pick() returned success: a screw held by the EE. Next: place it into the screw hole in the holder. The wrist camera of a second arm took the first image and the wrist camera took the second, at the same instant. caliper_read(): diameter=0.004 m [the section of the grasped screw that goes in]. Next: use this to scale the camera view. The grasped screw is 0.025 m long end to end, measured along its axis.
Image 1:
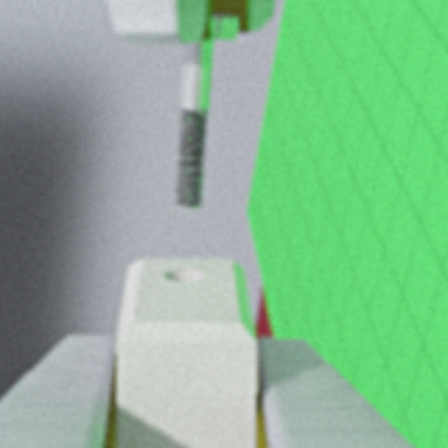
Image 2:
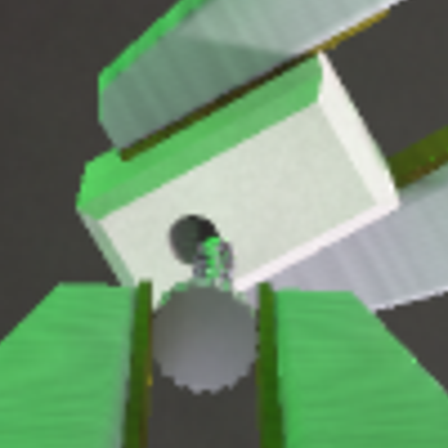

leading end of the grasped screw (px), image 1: [187, 205]
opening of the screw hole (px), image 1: [184, 275]
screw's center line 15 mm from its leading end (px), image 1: [195, 92]
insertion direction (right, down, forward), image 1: [0.00, 0.99, 0.16]
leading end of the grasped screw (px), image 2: [216, 256]
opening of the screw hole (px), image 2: [193, 240]
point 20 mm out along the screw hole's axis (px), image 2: [191, 308]
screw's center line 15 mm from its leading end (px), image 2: [209, 303]
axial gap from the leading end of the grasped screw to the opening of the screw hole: 1.04 cm
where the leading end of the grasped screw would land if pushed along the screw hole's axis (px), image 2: [215, 223]
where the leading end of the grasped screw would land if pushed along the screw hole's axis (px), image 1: [187, 282]
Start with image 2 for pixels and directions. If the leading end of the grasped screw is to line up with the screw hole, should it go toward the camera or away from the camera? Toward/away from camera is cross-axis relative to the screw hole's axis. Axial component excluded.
away
